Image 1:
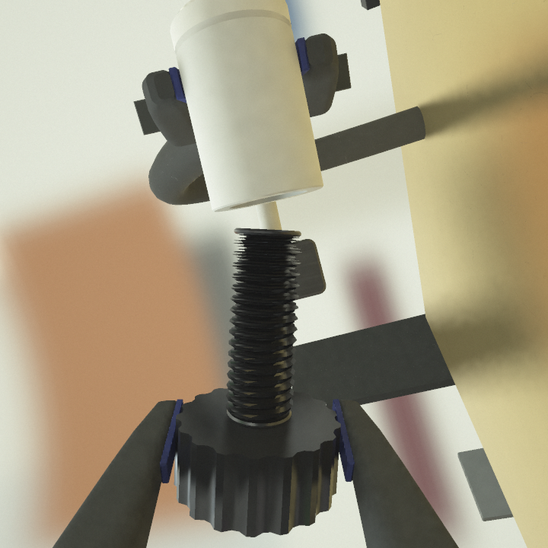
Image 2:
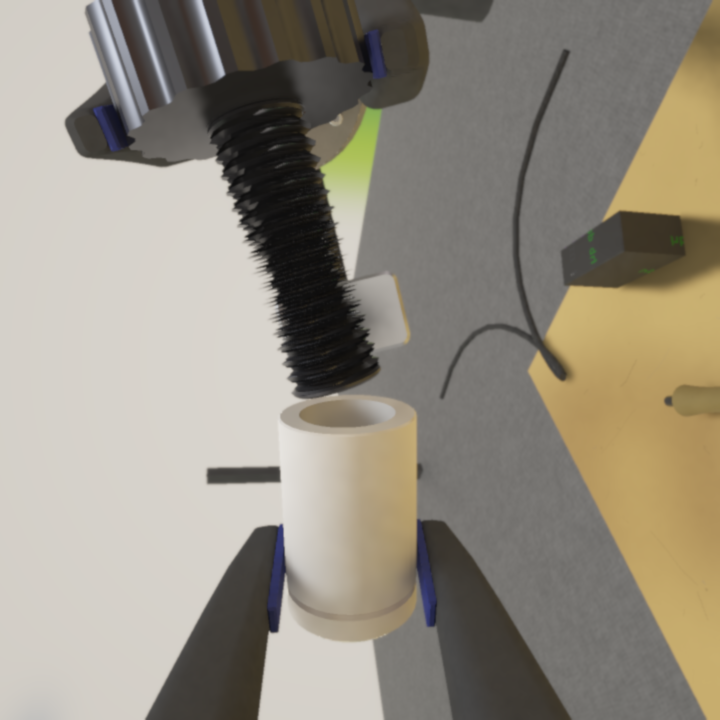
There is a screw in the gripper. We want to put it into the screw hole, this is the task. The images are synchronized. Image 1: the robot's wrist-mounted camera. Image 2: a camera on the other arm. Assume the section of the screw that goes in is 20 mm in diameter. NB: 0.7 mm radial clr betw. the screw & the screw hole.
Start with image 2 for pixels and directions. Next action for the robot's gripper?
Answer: Tilt the screw's rear end 15° right, pivoting on its tip. Move the screw 1.9 mm right and 4.8 mm to the far side. Then guide it straight in.
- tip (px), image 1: (267, 229)
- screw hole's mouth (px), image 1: (268, 199)
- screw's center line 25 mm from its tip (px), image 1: (263, 316)
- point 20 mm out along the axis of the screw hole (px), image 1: (283, 271)
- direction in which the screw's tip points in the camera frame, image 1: [0.05, -0.99, -0.10]
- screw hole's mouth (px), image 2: (347, 412)
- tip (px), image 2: (337, 383)
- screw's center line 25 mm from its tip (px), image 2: (301, 267)
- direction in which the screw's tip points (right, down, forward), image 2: [0.28, 0.94, 0.17]
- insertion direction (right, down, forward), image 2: [0.02, 0.98, 0.20]
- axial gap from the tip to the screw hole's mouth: 7.8 mm
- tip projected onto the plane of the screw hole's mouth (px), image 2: (338, 419)
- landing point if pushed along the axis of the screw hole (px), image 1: (261, 202)

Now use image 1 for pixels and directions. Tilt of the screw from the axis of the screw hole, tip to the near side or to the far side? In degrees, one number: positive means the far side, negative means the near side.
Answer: +1

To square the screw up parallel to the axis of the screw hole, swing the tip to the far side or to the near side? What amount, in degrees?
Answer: near side, 1°

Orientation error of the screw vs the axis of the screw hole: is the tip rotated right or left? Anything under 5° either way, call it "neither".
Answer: right

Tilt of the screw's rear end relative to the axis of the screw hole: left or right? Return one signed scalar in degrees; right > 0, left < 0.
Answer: -15
